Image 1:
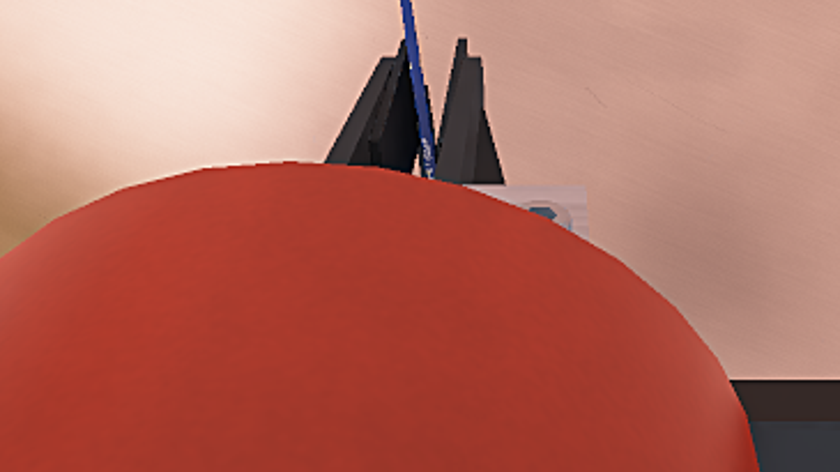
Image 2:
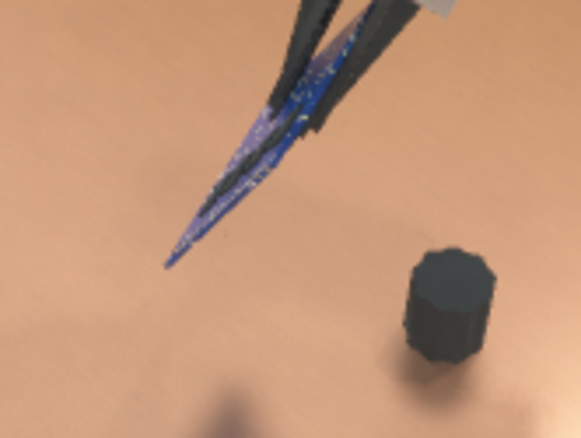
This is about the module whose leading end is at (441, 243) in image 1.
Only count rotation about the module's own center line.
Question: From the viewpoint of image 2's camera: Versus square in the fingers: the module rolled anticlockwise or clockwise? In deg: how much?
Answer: 11.1° clockwise
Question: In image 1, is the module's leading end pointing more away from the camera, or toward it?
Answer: Away
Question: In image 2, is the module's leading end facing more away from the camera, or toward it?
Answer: Toward
